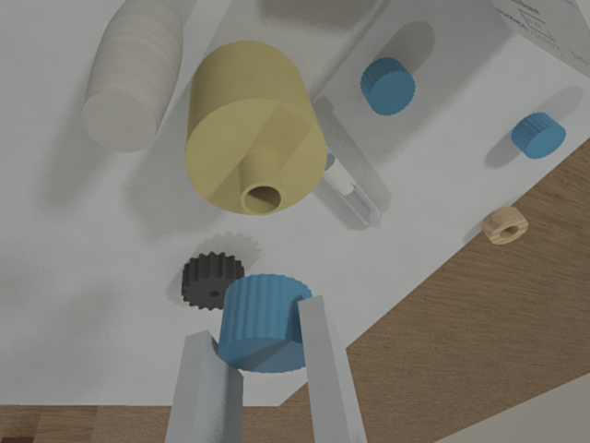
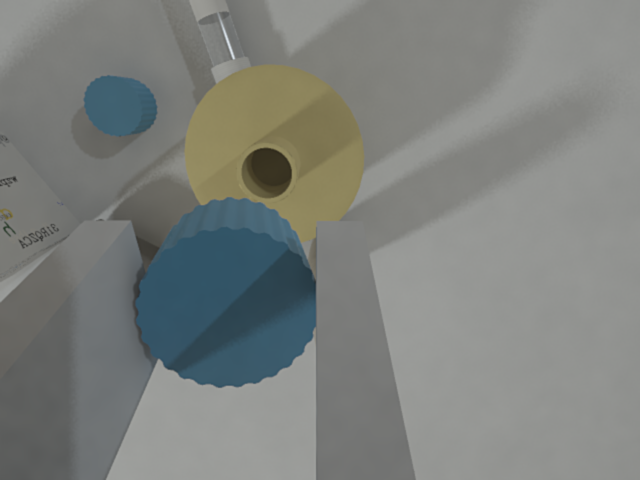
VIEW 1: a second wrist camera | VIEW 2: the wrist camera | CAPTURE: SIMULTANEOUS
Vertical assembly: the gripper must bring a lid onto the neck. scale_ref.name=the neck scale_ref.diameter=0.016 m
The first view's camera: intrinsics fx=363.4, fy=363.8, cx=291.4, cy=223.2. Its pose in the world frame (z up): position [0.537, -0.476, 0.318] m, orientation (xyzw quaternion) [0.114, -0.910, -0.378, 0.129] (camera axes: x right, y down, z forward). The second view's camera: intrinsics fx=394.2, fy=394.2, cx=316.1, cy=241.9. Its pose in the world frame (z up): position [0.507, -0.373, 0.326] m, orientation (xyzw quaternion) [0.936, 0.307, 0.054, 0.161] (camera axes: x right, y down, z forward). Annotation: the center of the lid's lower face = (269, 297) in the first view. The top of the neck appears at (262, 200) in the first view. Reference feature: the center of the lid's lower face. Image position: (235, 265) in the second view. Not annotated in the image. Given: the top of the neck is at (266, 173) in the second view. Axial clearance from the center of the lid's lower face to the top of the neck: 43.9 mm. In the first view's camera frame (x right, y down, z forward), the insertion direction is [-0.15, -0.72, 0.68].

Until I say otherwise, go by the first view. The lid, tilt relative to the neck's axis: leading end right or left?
right
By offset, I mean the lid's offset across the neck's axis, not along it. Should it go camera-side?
No.
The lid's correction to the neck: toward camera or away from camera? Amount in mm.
Away from camera, 6.9 mm.
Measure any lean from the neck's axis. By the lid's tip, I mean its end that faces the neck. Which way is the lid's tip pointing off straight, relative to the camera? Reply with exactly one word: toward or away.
toward
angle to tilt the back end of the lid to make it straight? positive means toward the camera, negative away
+3°
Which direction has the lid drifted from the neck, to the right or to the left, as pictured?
It has drifted to the left.
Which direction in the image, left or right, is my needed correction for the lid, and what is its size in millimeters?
Right, 1.8 mm
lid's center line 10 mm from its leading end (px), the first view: (267, 334)
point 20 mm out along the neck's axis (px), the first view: (268, 243)
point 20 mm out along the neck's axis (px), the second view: (255, 189)
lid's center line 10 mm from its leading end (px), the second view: (233, 293)
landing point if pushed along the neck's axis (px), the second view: (267, 200)
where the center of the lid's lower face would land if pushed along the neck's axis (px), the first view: (255, 185)
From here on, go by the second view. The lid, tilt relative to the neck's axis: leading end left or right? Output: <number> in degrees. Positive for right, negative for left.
-9
